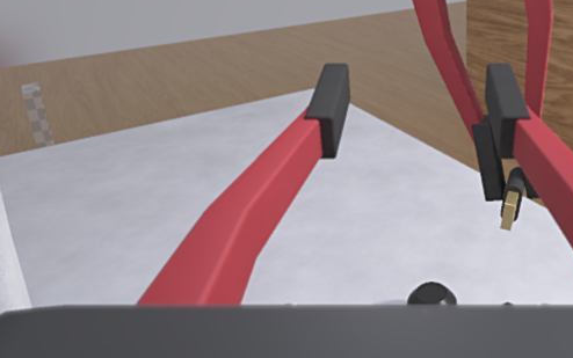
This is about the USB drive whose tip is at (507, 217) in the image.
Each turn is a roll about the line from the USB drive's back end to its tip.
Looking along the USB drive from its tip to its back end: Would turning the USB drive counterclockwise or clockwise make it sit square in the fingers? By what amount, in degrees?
counterclockwise, 19 degrees

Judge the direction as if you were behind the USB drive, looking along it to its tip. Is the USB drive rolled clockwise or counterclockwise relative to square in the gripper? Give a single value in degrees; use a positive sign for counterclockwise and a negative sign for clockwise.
19
